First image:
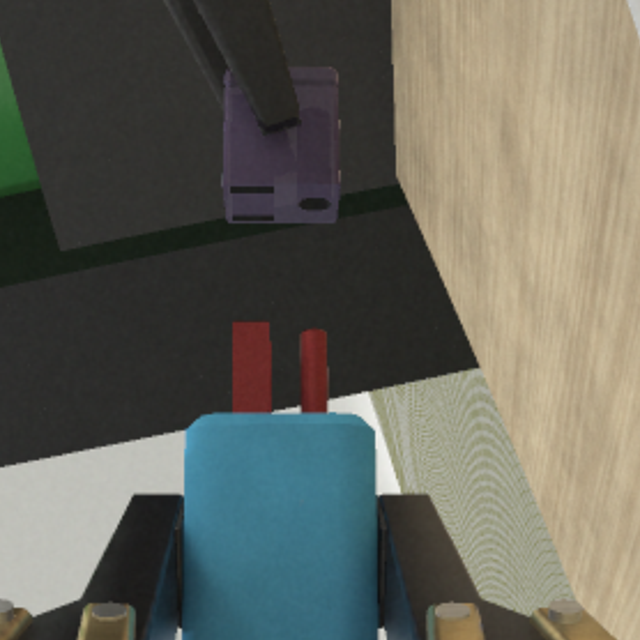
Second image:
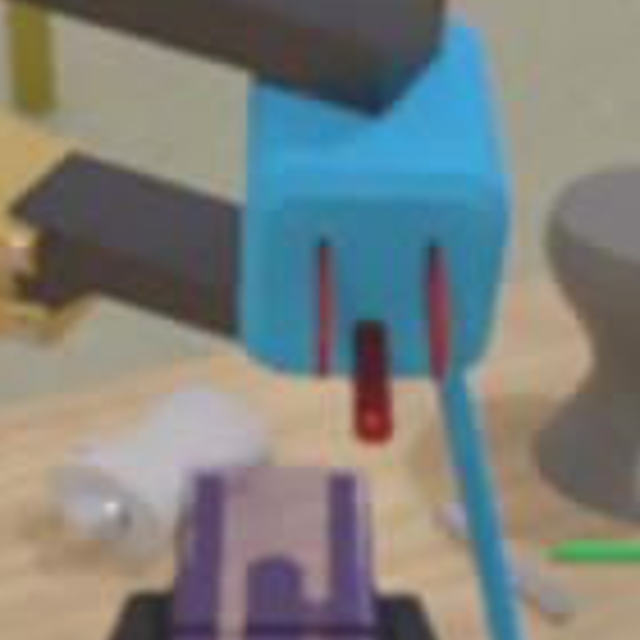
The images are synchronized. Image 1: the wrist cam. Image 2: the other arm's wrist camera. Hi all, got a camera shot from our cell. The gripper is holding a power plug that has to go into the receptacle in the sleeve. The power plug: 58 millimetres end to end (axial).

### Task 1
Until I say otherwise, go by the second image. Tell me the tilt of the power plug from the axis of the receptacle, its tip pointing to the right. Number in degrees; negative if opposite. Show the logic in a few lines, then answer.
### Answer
Tip at (378, 396)
50 mm back along its center line: (363, 140)
If it were straight, that would be at (363, 140)
The difference has a component of 0.0 px to the right
At about 7.45 px/mm, that's 0.0 / 7.45 = 0.0 mm
Its rear end leans asin(0.0 / 50) = 0° that way
So: 0

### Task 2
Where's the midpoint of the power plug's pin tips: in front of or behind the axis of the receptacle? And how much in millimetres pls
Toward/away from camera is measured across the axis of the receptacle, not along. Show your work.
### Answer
The second image: tip at (378, 396), receptacle at (275, 535)
The first image: tip at (281, 331), receptacle at (281, 204)
Let g be the gap along the axis, d the offset away from the second image's camera, and s the offset to the right in the second image
s ≈ 11.1 mm
In the second image it looks 15.2 mm out along the axis: 0.75 g - 0.66 d + 0.03 s = 15.2
In the first image it looks 0.0 mm across the axis (right is positive): 1.0 d - 0.05 s = 0.0
Solving: g = 20.3 mm, d = 0.6 mm
So: Behind, 0.6 mm
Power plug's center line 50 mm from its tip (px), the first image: (281, 610)
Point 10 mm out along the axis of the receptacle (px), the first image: (281, 256)
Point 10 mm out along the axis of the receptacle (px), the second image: (276, 463)
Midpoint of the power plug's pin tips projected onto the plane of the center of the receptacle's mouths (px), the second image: (386, 536)
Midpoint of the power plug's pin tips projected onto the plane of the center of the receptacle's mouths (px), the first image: (281, 227)
